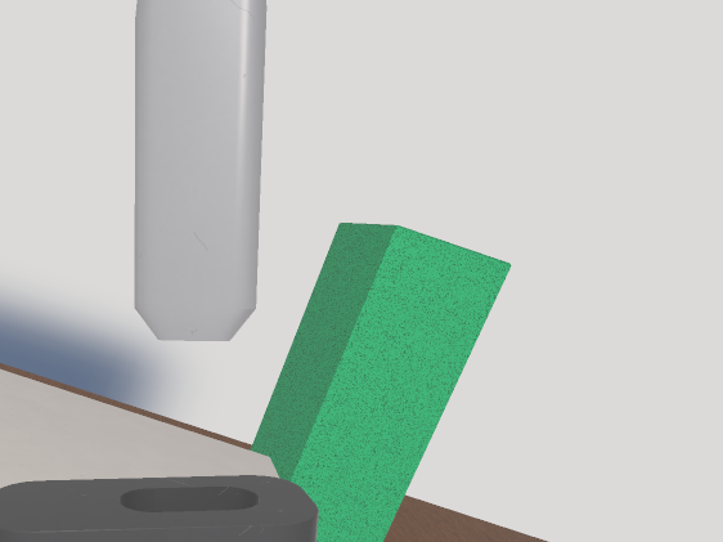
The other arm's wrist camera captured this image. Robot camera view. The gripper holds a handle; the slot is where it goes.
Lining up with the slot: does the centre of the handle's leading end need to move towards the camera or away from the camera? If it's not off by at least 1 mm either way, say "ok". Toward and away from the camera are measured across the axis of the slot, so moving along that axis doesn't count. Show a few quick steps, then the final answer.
Leading end at [193, 340], slot at [189, 498]
Gap along the axis ≈ 22.3 mm
Pushed straight in, it lands at [190, 503]
Its miss has a component of 4.9 px towards the camera
Scale that way ≈ 2.57 px/mm
Offset = 4.9 / 2.57 = 1.9 mm
So: away
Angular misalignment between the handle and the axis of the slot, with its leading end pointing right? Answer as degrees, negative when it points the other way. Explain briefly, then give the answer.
Leading end at [193, 340]
30 mm back along its center line: [198, 85]
If it were straight, that would be at [199, 81]
The difference has a component of 0.7 px left
At about 8.56 px/mm, that's 0.7 / 8.56 = 0.1 mm
Its tail end leans asin(0.1 / 30) = 0° that way
So: 0
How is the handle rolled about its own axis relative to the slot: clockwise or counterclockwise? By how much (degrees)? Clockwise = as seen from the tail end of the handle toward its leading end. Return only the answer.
21 deg clockwise
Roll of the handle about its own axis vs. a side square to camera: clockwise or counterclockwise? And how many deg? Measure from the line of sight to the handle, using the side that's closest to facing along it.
12 deg clockwise
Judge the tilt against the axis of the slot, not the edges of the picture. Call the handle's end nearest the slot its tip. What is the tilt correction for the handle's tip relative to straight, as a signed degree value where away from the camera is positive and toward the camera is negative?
+5°
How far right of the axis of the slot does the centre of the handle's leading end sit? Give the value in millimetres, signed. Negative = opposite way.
0.2
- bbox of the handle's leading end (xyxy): [158, 338, 230, 341]
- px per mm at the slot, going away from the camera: 2.5
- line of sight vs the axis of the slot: 70 deg
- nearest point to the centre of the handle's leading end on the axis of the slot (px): [192, 337]
